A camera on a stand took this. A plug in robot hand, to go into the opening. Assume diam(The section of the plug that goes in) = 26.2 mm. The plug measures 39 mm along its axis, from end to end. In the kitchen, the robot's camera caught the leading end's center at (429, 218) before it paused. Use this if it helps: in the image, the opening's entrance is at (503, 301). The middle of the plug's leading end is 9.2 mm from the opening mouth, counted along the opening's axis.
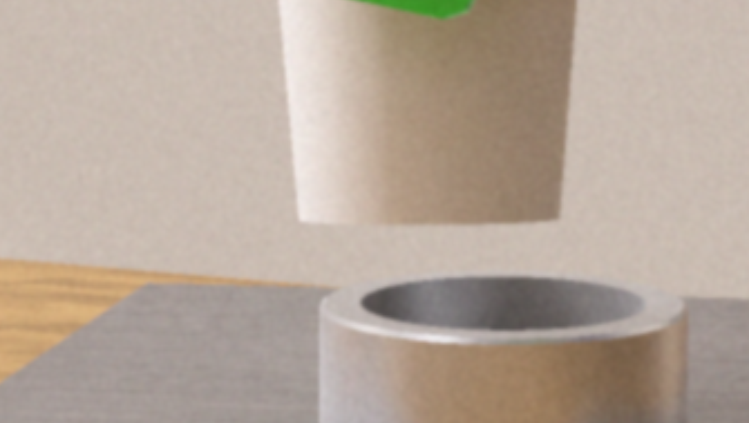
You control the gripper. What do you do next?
Swing the plug's rear end 6 degrees closer to the camera, pivoting on its leading end. Shift the plug 7 mm right and 10 mm farther from the camera. Then slide it straight in.
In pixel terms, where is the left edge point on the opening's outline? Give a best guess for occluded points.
(360, 301)
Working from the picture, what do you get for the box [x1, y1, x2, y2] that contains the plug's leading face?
[300, 213, 559, 225]
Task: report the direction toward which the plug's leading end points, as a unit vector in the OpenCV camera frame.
[0.01, 1.00, -0.05]
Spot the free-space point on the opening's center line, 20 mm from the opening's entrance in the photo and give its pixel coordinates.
(503, 85)
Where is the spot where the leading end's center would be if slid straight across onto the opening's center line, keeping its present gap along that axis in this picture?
(503, 202)
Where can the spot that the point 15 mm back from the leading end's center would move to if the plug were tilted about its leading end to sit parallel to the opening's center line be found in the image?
(429, 48)
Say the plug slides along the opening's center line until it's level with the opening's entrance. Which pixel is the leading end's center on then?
(429, 323)
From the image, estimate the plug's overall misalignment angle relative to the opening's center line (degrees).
6 degrees
